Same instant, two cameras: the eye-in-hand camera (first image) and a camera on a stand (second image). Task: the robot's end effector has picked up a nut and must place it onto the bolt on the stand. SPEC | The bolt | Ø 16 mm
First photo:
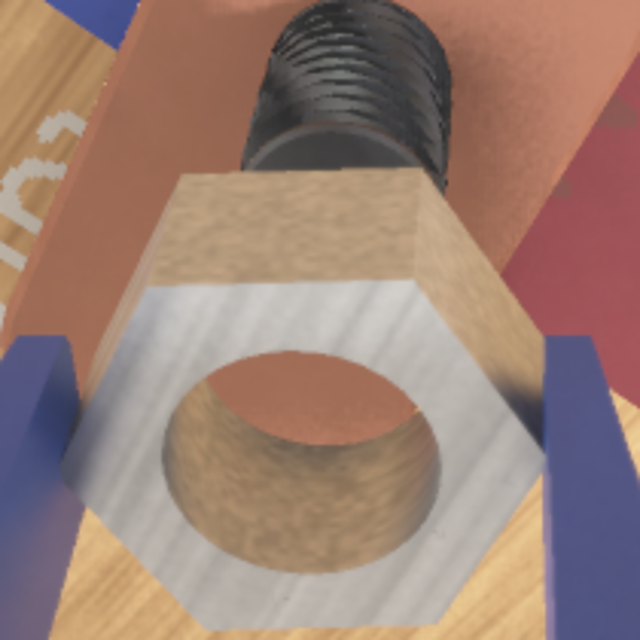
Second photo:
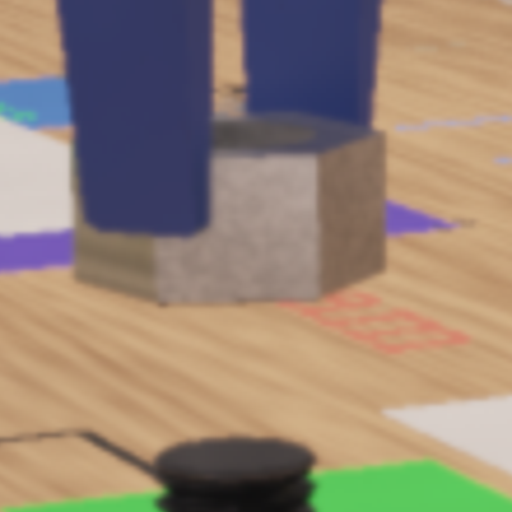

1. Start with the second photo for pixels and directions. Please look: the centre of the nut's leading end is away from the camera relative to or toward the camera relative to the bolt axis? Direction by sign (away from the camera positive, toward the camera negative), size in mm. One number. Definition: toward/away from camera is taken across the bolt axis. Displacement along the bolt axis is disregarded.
0.2
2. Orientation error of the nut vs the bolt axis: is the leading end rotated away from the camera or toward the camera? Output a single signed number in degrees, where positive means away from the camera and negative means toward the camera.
0
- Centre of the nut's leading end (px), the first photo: [320, 343]
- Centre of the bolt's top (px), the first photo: [337, 221]
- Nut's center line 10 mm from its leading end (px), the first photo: [307, 432]
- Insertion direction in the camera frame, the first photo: [0.00, -0.59, 0.81]
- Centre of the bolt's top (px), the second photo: [234, 453]
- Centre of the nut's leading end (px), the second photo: [230, 278]
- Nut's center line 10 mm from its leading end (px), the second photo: [228, 173]
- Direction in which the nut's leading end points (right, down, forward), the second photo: [0.02, 0.99, 0.13]
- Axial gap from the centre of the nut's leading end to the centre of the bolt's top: 16.7 mm
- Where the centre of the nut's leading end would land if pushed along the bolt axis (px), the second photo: [234, 452]
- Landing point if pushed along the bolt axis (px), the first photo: [339, 219]
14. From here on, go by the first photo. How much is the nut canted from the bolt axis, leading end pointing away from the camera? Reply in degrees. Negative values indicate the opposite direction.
0
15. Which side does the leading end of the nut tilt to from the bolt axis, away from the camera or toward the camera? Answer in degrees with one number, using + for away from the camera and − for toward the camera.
0
